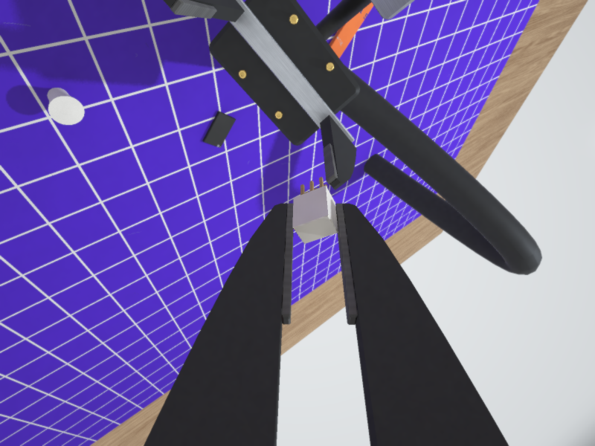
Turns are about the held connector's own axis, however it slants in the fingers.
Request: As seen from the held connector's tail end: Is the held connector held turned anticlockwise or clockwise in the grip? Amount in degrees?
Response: anticlockwise, 26 degrees

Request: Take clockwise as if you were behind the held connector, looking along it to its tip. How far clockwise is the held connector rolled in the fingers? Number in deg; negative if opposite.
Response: -26

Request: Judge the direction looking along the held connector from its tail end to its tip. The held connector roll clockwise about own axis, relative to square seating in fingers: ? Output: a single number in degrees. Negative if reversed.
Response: -26
